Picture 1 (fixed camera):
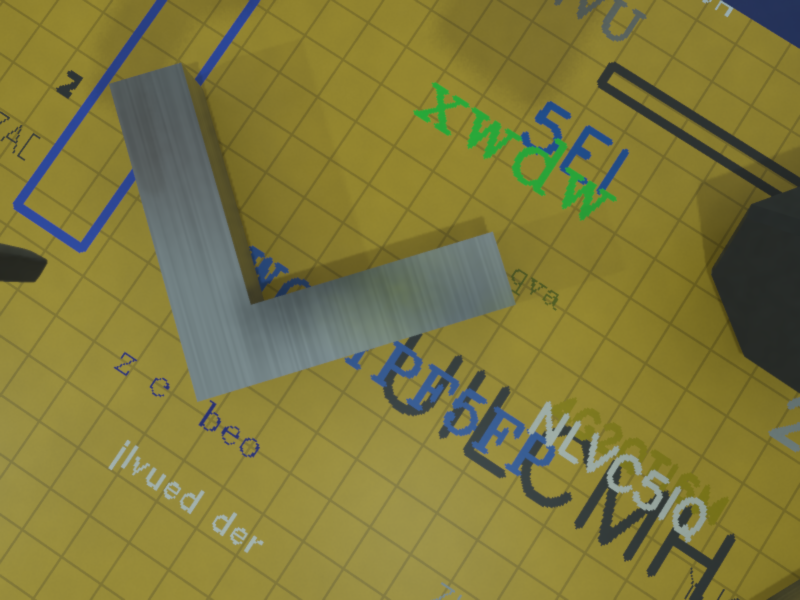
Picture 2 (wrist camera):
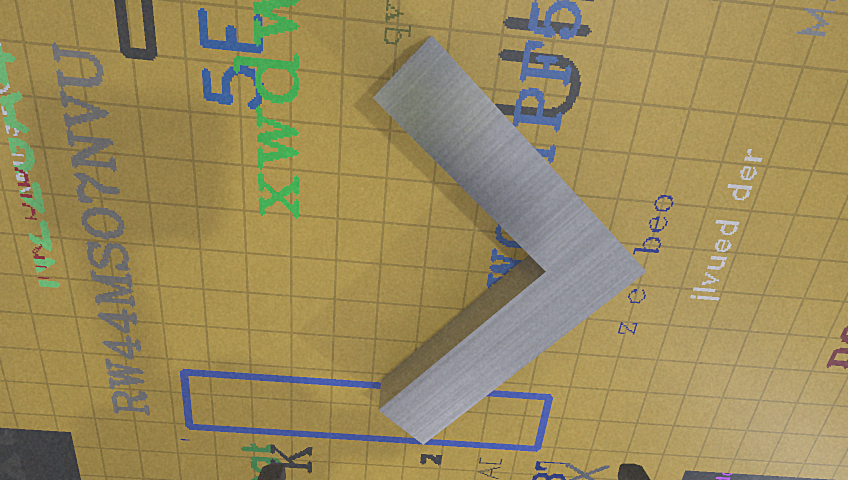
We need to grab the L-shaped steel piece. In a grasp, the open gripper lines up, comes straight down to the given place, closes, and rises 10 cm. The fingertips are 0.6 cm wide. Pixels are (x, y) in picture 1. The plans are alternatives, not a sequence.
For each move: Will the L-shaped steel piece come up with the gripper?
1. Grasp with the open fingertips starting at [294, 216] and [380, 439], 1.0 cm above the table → Yes
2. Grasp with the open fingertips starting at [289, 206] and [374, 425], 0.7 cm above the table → Yes
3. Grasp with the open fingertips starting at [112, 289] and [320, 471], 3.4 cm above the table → No
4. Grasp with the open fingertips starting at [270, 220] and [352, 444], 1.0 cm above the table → Yes
